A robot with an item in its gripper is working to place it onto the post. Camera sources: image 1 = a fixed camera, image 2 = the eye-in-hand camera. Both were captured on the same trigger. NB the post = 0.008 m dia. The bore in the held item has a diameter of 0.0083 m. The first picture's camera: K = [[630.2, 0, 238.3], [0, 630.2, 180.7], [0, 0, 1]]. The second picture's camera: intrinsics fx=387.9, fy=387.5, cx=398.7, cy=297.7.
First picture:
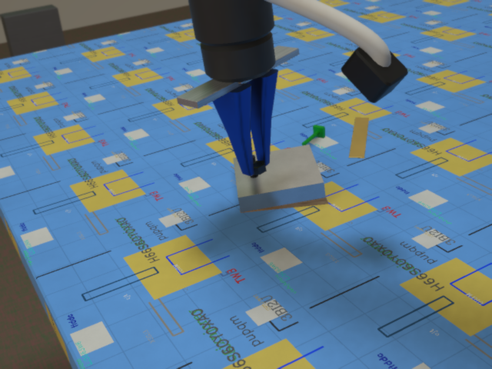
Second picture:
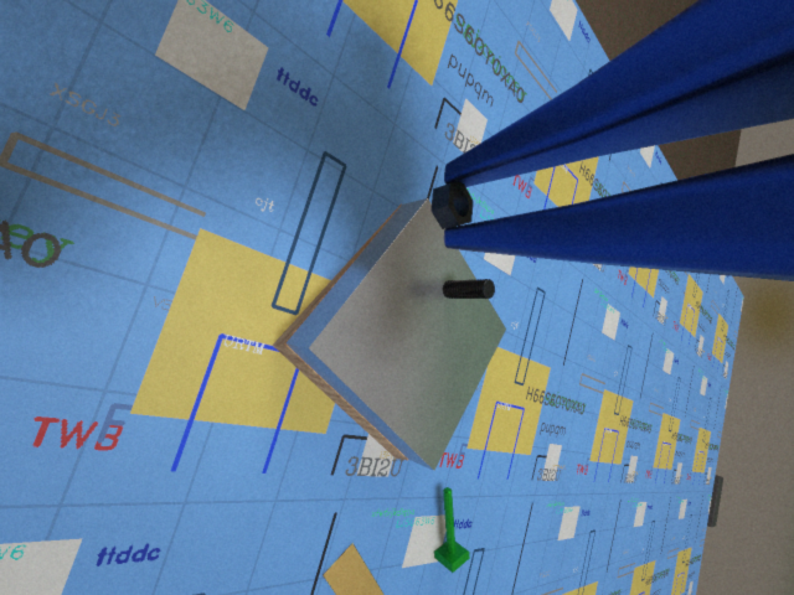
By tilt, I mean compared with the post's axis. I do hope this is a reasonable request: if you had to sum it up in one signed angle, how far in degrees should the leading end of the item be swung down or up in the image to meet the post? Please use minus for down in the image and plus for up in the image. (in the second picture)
+4°
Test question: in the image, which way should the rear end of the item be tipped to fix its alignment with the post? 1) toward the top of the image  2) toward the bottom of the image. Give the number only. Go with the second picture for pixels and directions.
2
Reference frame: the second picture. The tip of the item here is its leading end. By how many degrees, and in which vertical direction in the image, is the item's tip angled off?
4° down
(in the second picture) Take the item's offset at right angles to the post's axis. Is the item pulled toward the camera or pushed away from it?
pulled
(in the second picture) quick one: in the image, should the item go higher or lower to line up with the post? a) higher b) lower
b
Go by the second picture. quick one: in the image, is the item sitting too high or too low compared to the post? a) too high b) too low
a
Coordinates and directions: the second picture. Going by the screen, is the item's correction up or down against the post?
The correction is down on the screen.
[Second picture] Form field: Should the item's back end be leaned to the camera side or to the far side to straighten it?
The back end should be leaned 5° to the camera side.
